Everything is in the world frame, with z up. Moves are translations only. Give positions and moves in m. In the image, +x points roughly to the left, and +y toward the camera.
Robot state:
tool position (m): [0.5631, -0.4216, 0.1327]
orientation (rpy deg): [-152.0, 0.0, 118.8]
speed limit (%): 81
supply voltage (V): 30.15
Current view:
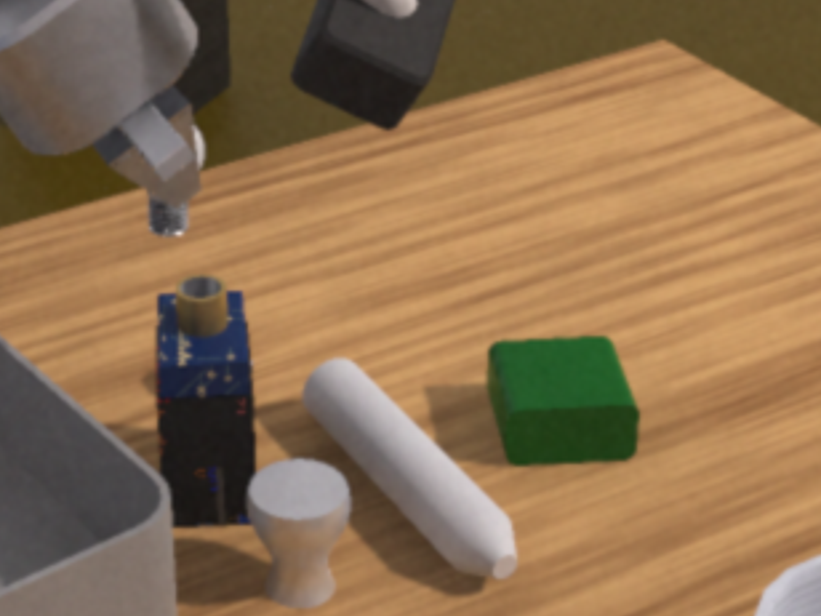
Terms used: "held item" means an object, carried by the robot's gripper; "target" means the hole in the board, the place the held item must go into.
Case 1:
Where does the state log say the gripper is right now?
[0.5631, -0.4216, 0.1327]

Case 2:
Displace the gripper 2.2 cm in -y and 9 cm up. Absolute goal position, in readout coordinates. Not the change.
[0.5631, -0.4436, 0.2227]
